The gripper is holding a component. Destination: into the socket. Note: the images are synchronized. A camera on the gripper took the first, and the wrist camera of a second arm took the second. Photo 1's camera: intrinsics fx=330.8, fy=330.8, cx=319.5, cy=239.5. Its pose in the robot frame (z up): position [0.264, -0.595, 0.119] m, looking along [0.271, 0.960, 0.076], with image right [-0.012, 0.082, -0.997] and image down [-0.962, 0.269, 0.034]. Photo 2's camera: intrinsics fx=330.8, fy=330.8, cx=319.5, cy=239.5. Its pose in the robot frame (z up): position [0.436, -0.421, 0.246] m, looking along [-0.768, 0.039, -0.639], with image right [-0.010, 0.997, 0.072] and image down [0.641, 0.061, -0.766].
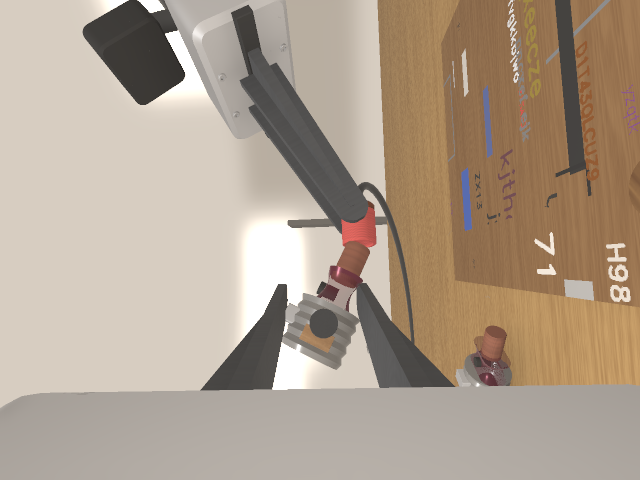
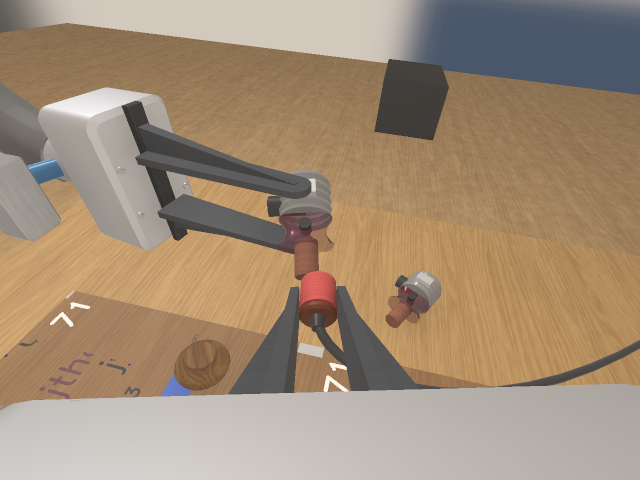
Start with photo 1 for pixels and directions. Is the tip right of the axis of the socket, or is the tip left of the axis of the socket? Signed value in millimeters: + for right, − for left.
0
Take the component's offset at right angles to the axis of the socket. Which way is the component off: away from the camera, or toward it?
toward
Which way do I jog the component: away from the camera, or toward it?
away
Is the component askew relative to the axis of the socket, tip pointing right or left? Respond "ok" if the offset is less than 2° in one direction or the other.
Right
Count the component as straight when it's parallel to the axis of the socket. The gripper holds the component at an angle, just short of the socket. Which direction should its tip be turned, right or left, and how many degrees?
Left, 26 degrees
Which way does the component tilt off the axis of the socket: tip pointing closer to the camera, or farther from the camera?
Farther
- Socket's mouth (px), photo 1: (359, 244)
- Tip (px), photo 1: (358, 246)
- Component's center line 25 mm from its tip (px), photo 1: (339, 288)
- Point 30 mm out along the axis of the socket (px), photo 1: (361, 298)
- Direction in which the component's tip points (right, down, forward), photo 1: [0.43, -0.86, 0.29]
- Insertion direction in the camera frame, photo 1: [-0.01, -0.96, 0.27]
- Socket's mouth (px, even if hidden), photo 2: (318, 282)
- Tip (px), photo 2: (306, 277)
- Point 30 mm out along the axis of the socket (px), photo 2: (319, 247)
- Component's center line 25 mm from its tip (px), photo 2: (306, 236)
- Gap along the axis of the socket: 3 mm
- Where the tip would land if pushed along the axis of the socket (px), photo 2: (306, 281)
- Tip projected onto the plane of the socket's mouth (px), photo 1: (358, 241)
